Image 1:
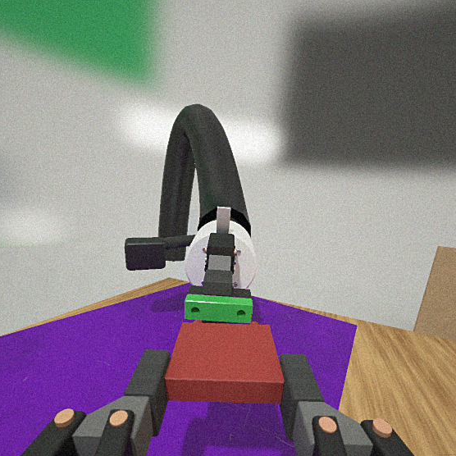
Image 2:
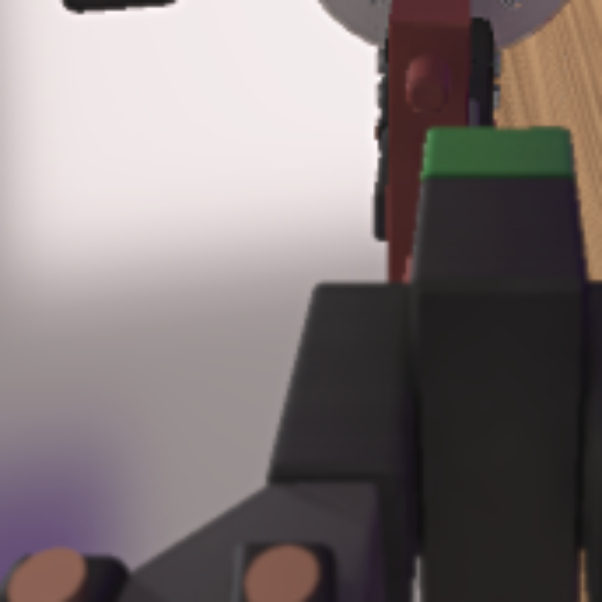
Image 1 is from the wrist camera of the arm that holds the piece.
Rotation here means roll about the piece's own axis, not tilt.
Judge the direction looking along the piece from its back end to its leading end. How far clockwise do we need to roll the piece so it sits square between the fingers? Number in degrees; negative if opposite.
0
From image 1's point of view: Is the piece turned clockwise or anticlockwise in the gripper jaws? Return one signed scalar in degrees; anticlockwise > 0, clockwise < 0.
0
